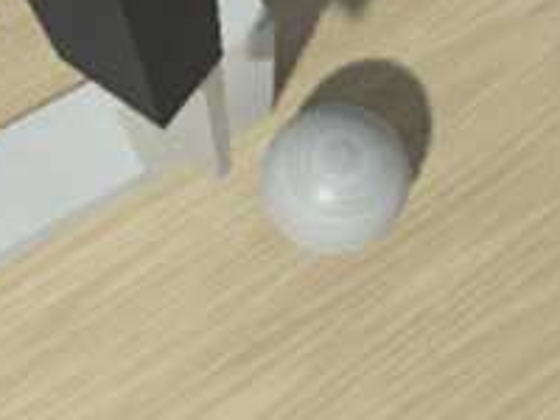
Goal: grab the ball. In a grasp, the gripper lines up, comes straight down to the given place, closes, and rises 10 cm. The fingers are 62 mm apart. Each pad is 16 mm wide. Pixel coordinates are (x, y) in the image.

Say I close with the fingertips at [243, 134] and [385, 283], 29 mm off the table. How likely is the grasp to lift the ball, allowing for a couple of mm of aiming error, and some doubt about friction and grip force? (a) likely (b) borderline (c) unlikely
b
